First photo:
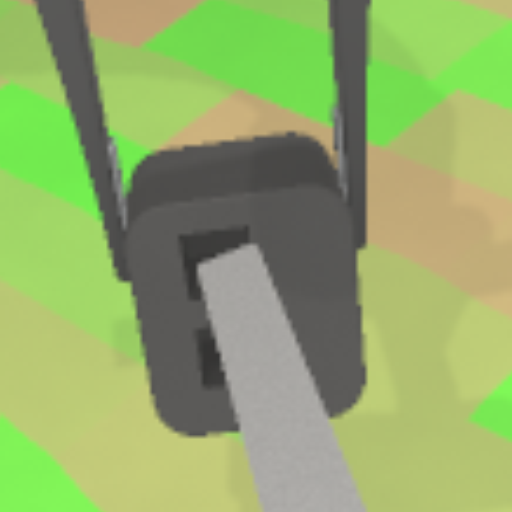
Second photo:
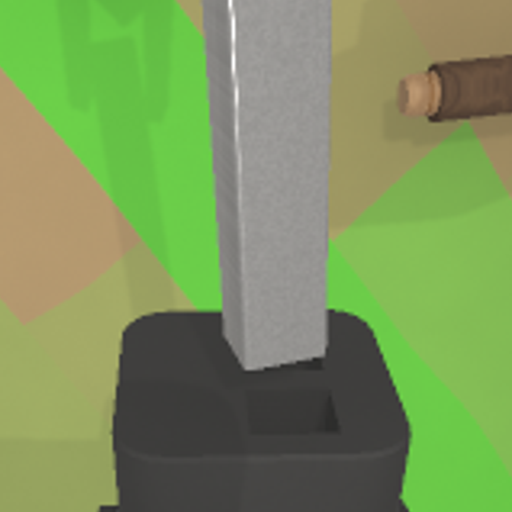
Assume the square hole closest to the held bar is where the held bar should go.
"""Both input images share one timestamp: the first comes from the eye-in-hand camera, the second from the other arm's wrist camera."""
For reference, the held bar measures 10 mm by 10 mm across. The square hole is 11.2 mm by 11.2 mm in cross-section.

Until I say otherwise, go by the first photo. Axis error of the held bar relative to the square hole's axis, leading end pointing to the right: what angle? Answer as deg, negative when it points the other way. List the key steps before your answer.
Leading end at (236, 283)
50 mm back along its center line: (282, 416)
If it were straight, that would be at (256, 432)
The difference has a component of 27.0 px to the right
At about 8.06 px/mm, that's 27.0 / 8.06 = 3.3 mm
Its tail end leans asin(3.3 / 50) = 4° that way, so its leading end points to the left
Final answer: -4
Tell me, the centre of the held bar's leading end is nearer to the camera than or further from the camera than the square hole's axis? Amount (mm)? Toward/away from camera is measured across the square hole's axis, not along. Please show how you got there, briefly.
The first photo: leading end at (236, 283), square hole at (218, 264)
The second photo: leading end at (273, 343), square hole at (291, 410)
Let g be the gap along the axis, d the offset away from the first photo's camera, and s the offset to the right in the first photo
s ≈ 2.6 mm
In the first photo it looks 3.1 mm out along the axis: 0.35 g + 0.94 d - 0.02 s = 3.1
In the second photo it looks 7.8 mm out along the axis: 0.86 g + 0.51 d - 0.06 s = 7.8
Solving: g = 9.3 mm, d = -0.1 mm
Final answer: 0.1 mm nearer
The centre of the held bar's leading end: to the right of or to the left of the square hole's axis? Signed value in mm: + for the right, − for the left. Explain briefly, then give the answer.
Leading end at (236, 283), square hole at (218, 264)
Gap along the axis ≈ 9.4 mm
Pushed straight in, it lands at (234, 261)
Its miss has a component of 16.0 px to the right
Scale that way ≈ 6.16 px/mm
Offset = 16.0 / 6.16 = 2.6 mm
Final answer: 2.6
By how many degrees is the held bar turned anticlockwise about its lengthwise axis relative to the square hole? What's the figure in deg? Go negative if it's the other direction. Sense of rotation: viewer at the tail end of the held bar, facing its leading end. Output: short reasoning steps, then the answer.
Across its leading end, its midline runs from (207, 295) to (266, 271)
Matched to the square hole, that would run from (205, 288) to (268, 278)
So it's rolled about 13° anticlockwise
Final answer: 13
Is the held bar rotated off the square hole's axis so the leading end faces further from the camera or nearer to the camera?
Further
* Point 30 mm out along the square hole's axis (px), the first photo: (226, 339)
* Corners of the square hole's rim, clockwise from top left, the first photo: (178, 235), (247, 226), (256, 292), (189, 301)
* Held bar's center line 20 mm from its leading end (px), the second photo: (269, 172)
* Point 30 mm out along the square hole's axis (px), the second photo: (306, 162)
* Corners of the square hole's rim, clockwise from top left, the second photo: (244, 389), (328, 388), (341, 433), (250, 435)
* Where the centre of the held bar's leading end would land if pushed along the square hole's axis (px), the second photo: (270, 411)
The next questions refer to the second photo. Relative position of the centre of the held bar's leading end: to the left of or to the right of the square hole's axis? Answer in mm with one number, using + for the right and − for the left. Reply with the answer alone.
-2.6
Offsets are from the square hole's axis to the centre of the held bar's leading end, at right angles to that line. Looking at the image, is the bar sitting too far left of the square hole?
Yes
